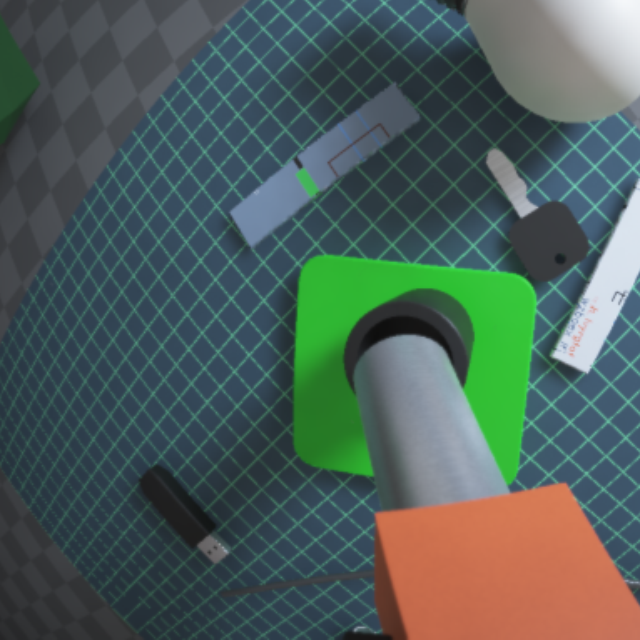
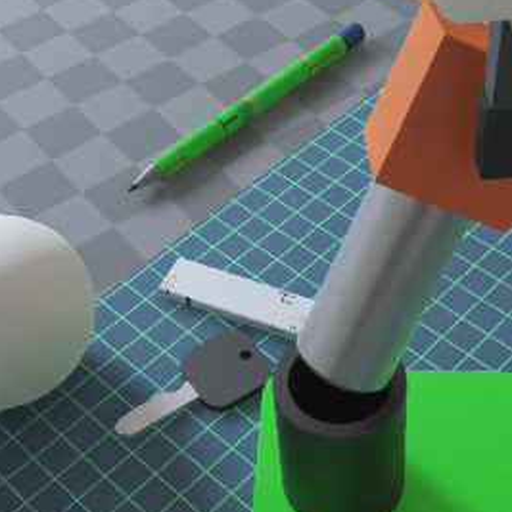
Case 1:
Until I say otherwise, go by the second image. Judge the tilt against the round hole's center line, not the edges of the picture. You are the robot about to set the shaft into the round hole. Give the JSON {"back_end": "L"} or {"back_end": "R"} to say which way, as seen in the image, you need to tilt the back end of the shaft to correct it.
{"back_end": "L"}
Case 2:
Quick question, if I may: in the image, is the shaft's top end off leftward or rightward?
It is off 25° rightward.
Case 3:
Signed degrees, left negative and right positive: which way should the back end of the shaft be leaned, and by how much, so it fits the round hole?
-25°
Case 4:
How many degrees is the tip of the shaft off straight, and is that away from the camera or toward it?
23°, toward the camera
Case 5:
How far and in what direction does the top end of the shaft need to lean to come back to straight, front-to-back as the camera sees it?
23° toward the camera
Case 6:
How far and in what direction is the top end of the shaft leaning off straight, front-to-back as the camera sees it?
23° away from the camera
